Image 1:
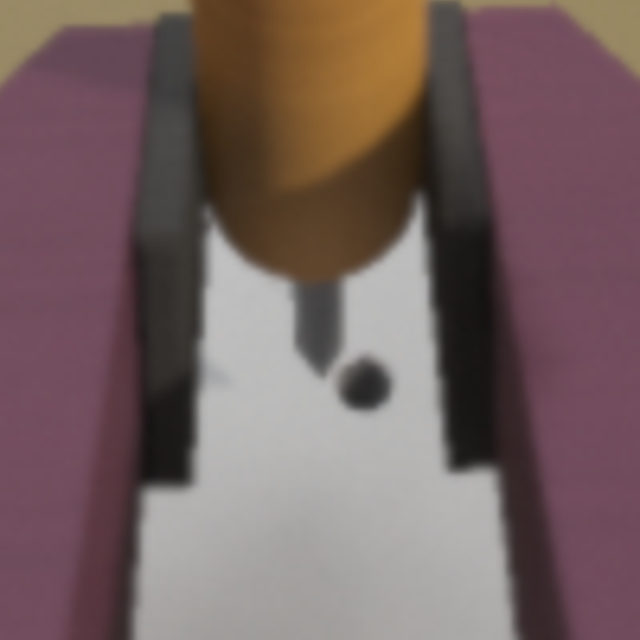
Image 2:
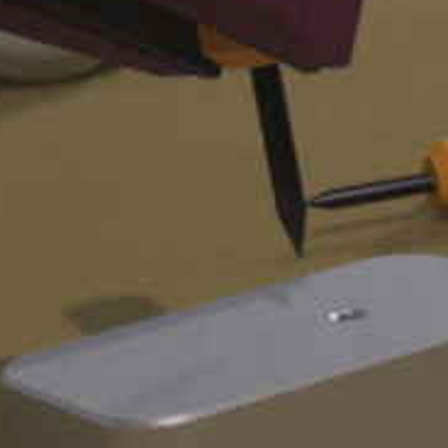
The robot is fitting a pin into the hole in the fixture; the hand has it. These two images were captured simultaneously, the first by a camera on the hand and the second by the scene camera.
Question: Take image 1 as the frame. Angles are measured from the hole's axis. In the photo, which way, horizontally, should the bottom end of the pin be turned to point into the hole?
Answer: Left
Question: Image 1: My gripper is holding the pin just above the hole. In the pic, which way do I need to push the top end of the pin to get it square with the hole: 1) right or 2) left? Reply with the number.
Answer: 1
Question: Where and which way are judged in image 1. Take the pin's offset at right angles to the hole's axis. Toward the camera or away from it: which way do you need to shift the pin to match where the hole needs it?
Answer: Away
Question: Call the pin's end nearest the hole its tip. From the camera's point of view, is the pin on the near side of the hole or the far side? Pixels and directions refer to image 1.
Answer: The near side.
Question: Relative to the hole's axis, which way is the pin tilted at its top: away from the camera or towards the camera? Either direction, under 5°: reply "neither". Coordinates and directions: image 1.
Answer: neither
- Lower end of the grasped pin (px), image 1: (321, 376)
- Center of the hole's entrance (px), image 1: (364, 383)
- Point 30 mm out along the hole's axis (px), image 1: (409, 117)
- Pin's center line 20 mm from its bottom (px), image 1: (315, 200)
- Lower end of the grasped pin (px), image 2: (300, 256)
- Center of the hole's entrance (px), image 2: (349, 315)
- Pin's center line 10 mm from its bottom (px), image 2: (282, 159)
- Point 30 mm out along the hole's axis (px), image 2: (316, 21)
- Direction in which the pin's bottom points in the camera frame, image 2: [0.16, 0.95, 0.26]
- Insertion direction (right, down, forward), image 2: [0.09, 0.95, 0.31]
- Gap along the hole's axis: 6.6 mm
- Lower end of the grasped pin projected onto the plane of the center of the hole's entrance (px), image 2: (307, 319)
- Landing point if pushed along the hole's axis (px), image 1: (313, 428)
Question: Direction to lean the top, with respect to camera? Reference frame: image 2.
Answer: Toward the camera.
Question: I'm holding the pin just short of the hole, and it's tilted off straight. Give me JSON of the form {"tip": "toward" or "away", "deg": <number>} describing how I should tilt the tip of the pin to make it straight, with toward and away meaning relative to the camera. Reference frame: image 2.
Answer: {"tip": "away", "deg": 3}
